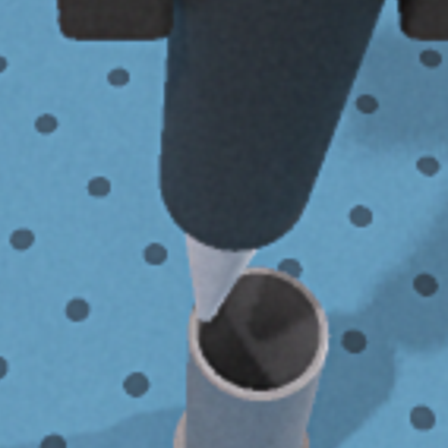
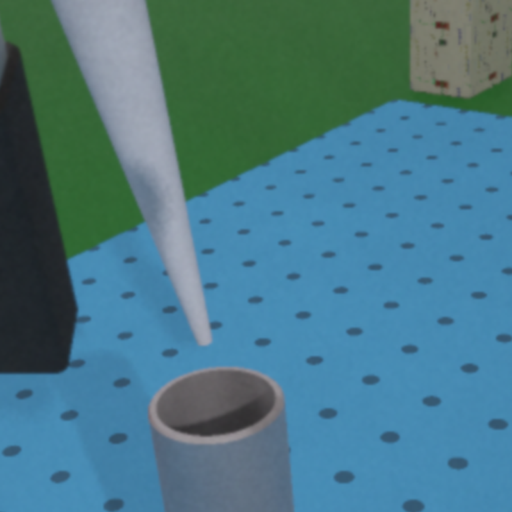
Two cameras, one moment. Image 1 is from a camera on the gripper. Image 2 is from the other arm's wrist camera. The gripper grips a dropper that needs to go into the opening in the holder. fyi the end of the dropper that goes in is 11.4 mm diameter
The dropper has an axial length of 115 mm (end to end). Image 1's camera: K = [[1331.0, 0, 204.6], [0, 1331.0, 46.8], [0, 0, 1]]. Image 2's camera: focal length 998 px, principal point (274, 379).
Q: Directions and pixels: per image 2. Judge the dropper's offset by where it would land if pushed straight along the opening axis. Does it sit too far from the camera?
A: Yes.

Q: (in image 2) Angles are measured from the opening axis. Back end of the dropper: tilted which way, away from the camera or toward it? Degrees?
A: Toward the camera, 3°

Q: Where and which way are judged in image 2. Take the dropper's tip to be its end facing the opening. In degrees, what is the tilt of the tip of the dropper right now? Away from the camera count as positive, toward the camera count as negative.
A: +3°

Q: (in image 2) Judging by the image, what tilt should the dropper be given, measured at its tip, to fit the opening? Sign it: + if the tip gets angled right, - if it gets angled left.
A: -8°
